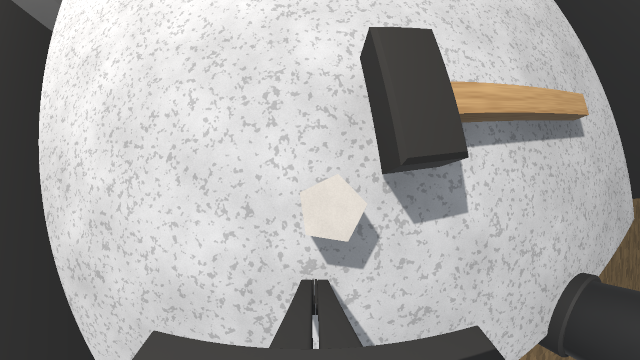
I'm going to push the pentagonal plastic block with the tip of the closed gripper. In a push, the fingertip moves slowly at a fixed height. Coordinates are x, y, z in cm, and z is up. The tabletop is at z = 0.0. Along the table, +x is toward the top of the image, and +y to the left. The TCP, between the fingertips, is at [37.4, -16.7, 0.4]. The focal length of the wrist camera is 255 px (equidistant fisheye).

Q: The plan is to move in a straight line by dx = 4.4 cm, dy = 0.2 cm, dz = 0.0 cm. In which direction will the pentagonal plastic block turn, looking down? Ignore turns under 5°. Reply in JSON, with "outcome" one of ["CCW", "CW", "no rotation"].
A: {"outcome": "CW"}
